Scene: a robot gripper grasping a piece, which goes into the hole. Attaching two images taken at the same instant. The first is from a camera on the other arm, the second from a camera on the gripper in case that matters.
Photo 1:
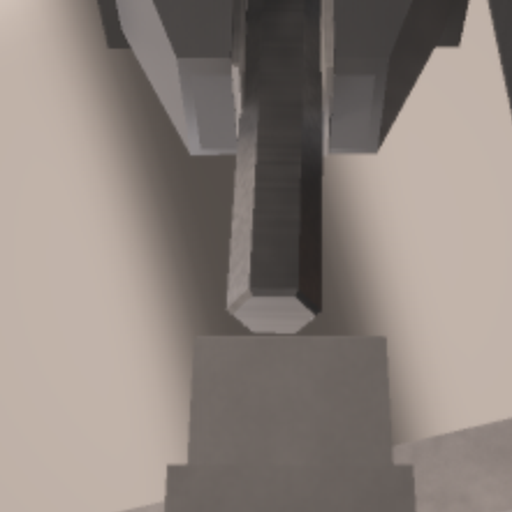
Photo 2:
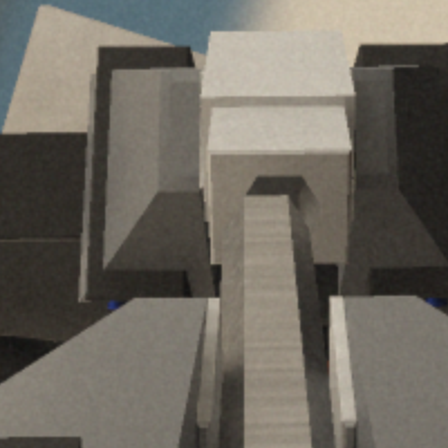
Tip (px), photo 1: (273, 315)
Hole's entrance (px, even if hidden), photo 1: (290, 370)
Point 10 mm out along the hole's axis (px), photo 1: (290, 281)
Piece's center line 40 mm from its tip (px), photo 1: (283, 41)
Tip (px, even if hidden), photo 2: (266, 227)
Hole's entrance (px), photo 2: (279, 209)
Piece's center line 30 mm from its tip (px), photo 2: (273, 394)
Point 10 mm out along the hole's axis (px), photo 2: (281, 255)
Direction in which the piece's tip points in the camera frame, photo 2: [-0.03, -0.29, 0.96]
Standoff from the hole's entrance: 7.0 mm
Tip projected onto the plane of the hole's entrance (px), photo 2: (266, 196)
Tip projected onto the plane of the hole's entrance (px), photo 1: (273, 377)
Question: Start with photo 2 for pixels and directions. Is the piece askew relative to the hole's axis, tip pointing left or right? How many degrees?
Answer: Left, 1°
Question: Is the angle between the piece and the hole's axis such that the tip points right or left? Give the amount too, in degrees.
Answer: Left, 1°
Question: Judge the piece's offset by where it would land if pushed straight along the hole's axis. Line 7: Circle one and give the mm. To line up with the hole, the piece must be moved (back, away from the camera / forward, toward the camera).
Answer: Back, away from the camera, 1.9 mm
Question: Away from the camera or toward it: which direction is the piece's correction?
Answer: Away from the camera.
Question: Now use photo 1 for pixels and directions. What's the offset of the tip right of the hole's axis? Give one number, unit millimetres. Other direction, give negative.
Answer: -1.7
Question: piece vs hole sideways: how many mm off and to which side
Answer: 1.7 mm, left
